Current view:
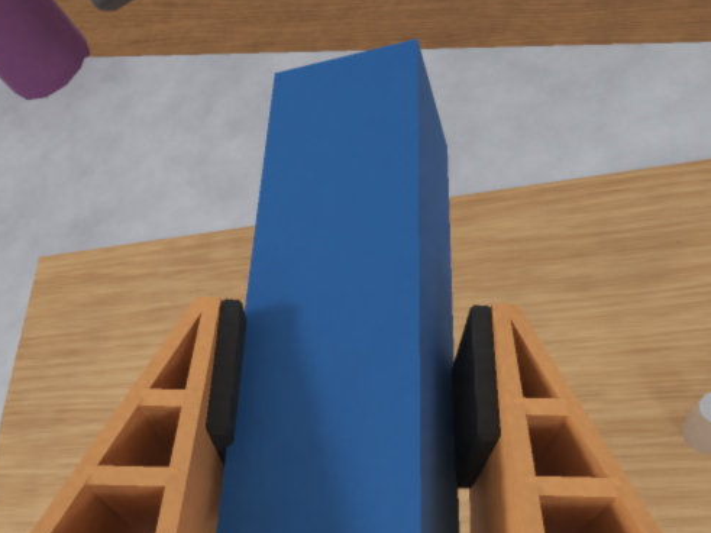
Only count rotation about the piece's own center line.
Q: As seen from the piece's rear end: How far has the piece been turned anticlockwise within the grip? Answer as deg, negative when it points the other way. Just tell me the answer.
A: +18

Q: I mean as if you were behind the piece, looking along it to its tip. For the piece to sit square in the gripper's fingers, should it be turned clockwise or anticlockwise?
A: Clockwise

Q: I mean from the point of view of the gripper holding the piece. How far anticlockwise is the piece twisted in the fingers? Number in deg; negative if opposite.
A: +18

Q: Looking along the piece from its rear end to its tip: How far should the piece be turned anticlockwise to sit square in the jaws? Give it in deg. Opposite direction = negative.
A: -18
